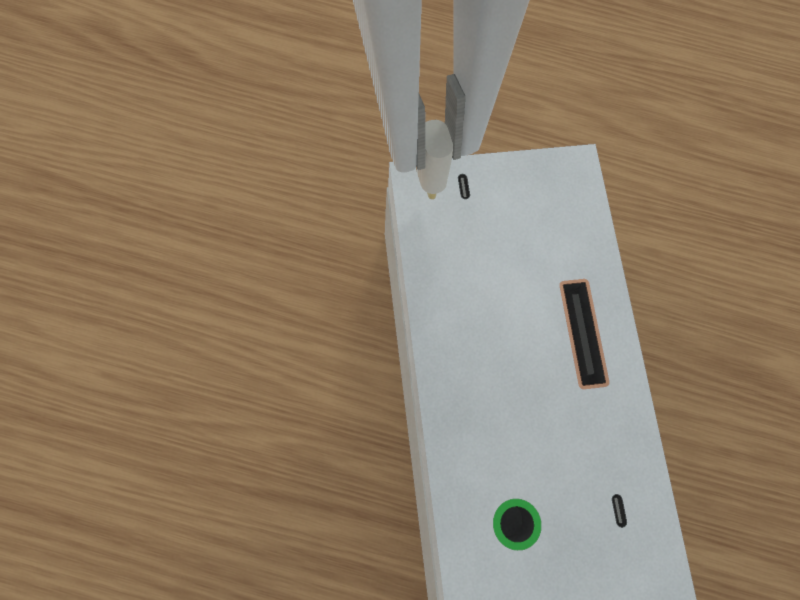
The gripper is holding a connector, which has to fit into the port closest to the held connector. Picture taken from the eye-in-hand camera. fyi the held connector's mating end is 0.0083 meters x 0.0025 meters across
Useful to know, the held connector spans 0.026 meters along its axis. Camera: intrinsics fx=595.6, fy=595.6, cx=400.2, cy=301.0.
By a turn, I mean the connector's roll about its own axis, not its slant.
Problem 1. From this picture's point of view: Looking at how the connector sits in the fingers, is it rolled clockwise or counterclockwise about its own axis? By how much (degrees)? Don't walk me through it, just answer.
Clockwise, 3°

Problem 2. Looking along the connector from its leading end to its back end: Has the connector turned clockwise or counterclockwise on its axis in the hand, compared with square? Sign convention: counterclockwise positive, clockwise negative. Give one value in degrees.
3

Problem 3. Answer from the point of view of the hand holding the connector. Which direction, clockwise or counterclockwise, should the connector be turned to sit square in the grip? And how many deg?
Counterclockwise, 3°
